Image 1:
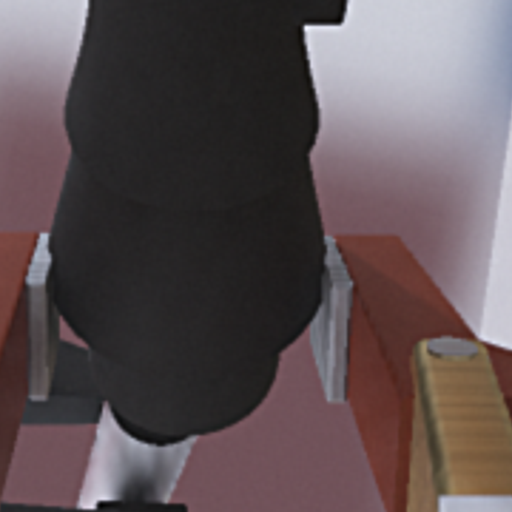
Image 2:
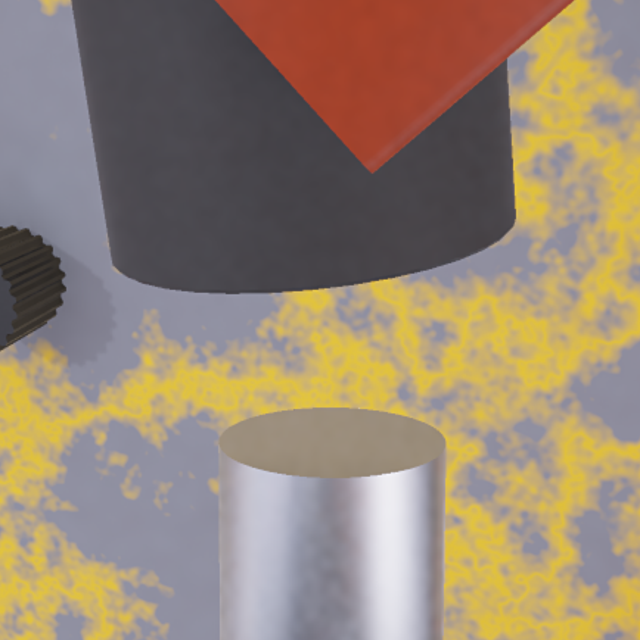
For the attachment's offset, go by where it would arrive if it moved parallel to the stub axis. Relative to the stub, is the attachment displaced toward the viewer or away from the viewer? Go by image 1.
Away from the viewer
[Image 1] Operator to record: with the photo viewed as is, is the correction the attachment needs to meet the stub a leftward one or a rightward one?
Leftward
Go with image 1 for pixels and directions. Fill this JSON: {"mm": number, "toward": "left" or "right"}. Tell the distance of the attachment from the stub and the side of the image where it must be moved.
{"mm": 1.2, "toward": "left"}
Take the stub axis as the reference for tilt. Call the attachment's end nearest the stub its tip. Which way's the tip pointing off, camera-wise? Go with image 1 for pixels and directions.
Toward the camera.
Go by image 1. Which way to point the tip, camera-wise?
Away from the camera.
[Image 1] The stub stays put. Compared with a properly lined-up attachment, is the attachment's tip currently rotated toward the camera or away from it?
The tip is rotated 3° toward the camera.
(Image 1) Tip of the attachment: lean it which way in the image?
Left
